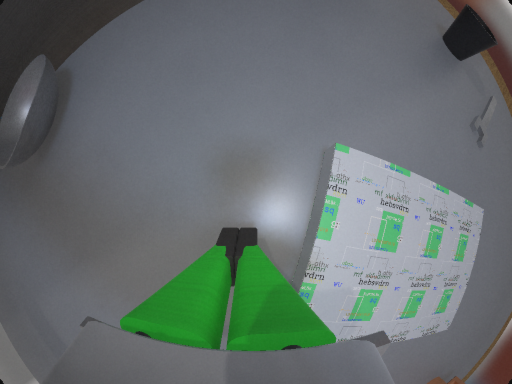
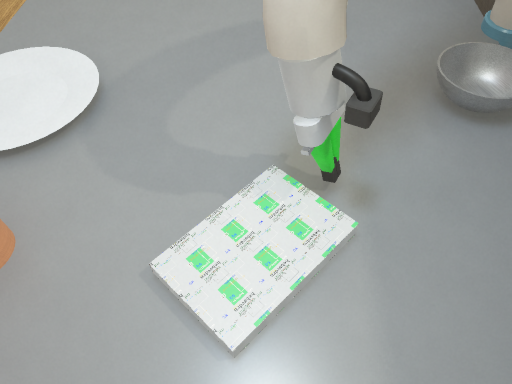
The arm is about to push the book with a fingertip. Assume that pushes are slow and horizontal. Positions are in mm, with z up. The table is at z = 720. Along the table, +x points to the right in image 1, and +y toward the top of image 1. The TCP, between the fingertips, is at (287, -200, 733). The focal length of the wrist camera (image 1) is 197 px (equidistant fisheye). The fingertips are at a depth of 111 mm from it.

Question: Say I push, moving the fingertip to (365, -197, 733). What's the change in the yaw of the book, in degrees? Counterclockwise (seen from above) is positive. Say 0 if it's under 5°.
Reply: -7

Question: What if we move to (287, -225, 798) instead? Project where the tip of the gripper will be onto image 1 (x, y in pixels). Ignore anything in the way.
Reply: (225, 356)

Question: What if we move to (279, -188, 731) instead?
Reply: (226, 220)
